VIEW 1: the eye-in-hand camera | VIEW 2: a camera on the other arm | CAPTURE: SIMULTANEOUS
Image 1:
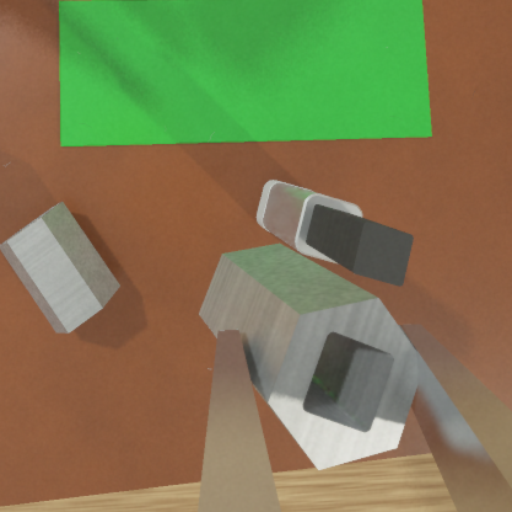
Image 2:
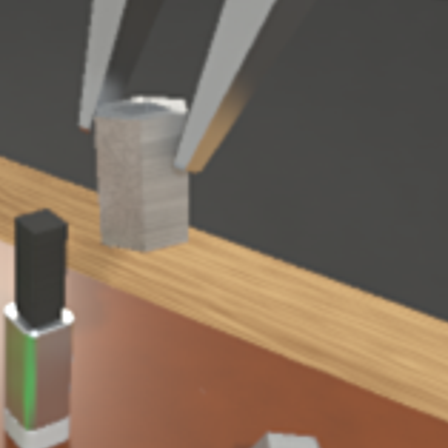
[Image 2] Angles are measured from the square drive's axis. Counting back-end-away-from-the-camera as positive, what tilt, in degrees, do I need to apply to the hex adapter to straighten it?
-8 degrees

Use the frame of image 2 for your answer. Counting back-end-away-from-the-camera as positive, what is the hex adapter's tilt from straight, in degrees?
8 degrees

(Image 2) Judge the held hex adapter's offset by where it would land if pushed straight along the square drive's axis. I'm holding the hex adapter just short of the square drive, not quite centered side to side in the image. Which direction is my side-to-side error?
Rightward.

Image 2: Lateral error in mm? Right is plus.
31.1 mm

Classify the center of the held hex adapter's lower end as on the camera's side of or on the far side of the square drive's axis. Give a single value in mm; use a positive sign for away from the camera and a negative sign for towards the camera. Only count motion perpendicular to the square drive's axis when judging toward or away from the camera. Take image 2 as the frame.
-11.8

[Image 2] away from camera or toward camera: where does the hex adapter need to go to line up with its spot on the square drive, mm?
away from camera, 11.8 mm

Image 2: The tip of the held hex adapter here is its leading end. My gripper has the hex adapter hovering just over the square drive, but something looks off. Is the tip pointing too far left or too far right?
Too far right.

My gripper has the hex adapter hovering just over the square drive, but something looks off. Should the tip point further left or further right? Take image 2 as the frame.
Further left.

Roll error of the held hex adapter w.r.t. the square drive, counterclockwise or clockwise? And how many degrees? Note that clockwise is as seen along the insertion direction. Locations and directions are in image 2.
clockwise, 7°

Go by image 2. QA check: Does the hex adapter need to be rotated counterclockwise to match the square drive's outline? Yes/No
Yes

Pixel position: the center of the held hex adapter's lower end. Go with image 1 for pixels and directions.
(256, 301)

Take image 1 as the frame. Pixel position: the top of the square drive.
(383, 254)

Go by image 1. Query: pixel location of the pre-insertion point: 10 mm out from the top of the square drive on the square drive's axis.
(404, 263)

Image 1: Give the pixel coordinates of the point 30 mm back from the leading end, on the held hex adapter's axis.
(324, 360)

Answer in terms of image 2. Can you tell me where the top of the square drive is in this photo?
(41, 220)

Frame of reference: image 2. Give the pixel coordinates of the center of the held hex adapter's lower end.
(144, 234)

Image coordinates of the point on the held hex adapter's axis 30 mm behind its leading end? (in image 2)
(140, 135)

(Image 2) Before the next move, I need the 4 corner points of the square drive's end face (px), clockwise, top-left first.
(13, 217), (47, 207), (69, 224), (34, 234)

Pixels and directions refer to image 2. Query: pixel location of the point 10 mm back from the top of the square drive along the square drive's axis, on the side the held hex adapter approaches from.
(41, 191)

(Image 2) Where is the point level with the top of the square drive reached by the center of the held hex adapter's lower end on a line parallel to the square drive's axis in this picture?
(143, 244)

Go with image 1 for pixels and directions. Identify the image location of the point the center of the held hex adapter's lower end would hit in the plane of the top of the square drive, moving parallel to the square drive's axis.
(253, 297)
